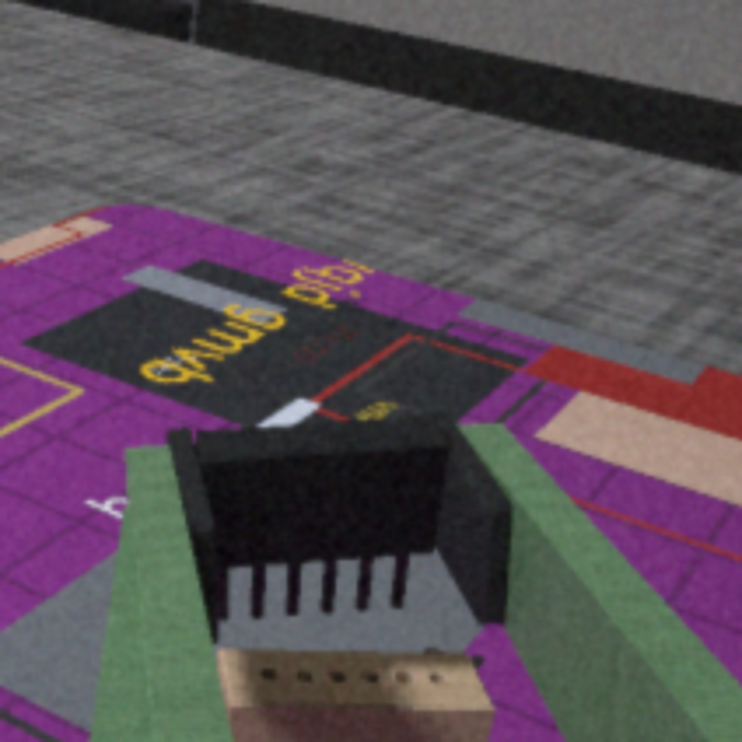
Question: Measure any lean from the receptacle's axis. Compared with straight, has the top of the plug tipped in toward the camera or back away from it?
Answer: It has tipped 12.6 degrees in toward the camera.
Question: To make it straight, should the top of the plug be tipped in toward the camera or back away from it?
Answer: It should be tipped 12.6 degrees back away from the camera.
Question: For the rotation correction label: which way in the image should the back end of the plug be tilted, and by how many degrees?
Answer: Right, 3.5°
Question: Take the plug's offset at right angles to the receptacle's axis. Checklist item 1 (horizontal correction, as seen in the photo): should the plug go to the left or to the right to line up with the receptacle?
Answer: Right
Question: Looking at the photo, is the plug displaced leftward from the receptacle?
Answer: Yes
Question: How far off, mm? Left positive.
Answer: 5.6 mm
